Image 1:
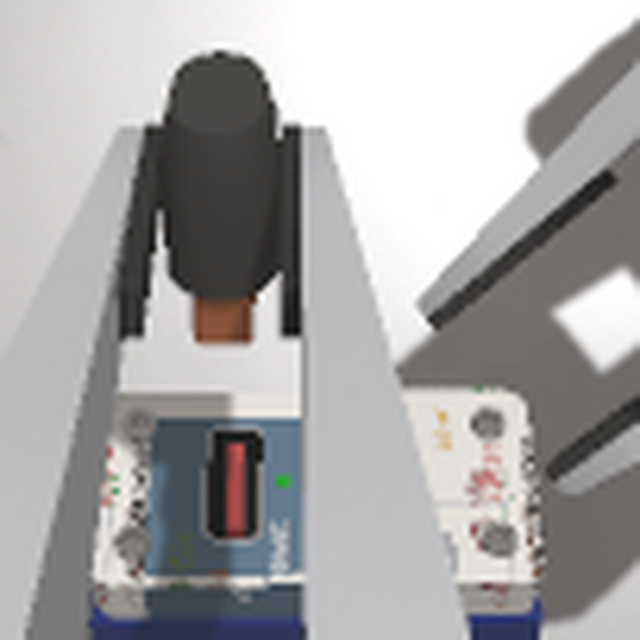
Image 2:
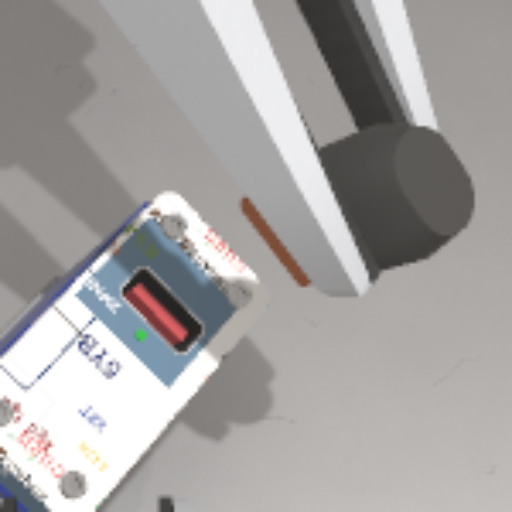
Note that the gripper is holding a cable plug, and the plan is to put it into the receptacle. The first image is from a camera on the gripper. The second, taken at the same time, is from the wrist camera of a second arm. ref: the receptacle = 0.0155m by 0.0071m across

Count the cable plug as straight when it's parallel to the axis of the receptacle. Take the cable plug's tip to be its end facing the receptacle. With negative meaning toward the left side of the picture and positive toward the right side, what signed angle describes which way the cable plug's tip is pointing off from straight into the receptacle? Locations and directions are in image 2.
-7°

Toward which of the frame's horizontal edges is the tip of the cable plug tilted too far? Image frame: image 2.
Toward the top edge

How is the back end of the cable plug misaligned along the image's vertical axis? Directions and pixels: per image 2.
Tilted down
